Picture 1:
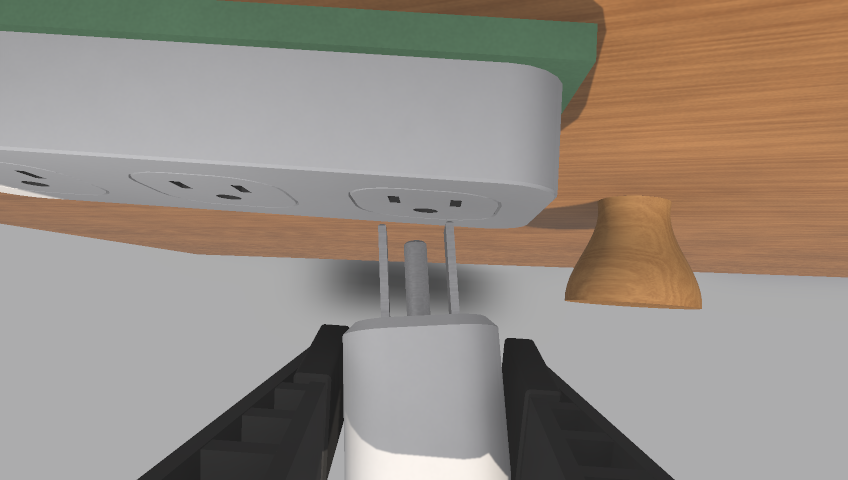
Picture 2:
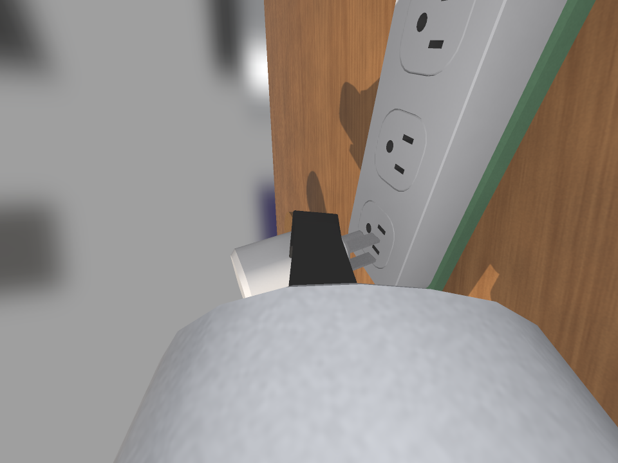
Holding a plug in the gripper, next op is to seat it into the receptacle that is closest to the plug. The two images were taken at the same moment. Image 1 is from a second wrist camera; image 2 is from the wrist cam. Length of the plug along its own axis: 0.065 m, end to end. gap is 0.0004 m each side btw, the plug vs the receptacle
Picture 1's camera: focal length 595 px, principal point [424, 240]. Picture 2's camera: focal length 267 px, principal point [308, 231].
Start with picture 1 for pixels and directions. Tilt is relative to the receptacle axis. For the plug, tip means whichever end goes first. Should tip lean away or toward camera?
toward
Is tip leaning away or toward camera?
away
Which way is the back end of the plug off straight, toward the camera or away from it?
Toward the camera, by 9°.
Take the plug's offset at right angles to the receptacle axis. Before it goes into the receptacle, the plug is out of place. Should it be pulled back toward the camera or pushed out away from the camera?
Pushed out
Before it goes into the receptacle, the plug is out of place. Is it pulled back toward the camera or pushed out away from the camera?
Pulled back
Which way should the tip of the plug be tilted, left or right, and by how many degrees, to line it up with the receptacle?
Right, 7 degrees
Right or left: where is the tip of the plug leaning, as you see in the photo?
left
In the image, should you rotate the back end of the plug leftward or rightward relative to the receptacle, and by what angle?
Leftward, 7°
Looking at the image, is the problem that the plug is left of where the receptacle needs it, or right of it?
It's left of it.
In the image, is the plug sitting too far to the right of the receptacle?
No
